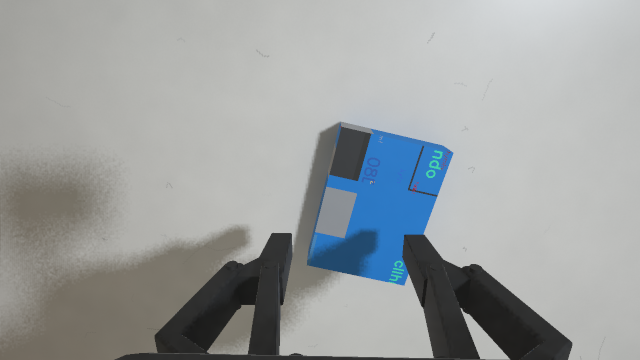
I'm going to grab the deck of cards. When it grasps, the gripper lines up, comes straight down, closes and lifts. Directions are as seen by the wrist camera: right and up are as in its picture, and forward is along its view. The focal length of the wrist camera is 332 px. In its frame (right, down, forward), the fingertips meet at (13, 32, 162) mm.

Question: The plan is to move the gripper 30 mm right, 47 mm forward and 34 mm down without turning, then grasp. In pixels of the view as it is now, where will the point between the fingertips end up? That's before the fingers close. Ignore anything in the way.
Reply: (389, 285)

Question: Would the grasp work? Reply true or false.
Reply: false

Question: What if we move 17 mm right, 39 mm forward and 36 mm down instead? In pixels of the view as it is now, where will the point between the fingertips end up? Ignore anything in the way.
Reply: (370, 291)

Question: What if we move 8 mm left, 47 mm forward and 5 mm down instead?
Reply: (329, 239)

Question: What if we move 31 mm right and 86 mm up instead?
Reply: (411, 69)

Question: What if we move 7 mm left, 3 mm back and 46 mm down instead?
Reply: (334, 342)

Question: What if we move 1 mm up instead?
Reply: (347, 244)
